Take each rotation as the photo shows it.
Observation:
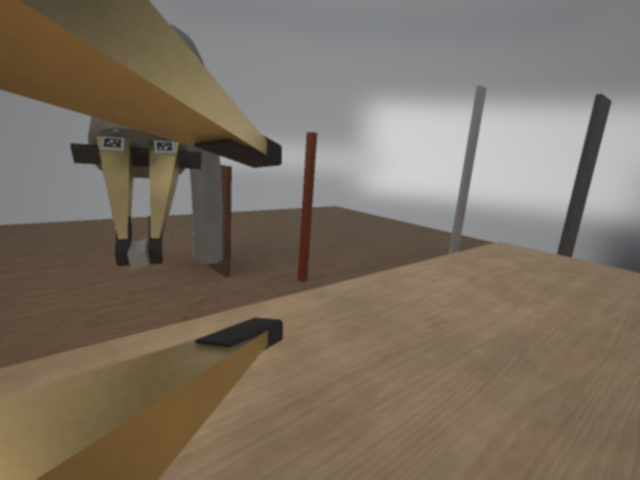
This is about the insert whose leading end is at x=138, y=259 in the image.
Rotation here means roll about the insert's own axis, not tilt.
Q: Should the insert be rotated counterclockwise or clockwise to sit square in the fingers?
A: clockwise
